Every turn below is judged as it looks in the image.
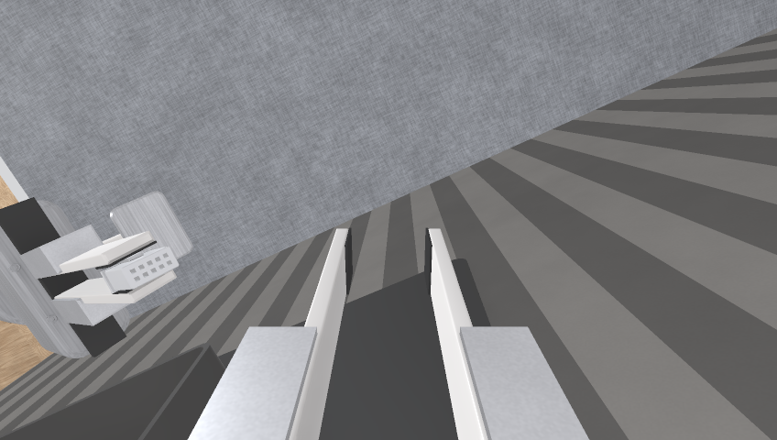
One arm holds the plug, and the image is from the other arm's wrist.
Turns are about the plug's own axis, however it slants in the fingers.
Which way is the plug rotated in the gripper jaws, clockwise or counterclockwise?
Clockwise
